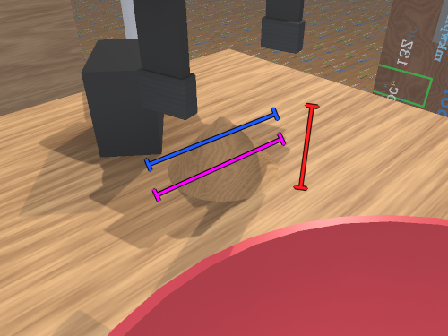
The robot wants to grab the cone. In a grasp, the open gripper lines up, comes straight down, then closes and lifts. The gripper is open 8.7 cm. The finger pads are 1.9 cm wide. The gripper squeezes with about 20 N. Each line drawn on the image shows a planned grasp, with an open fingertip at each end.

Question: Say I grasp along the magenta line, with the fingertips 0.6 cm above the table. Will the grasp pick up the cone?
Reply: No.
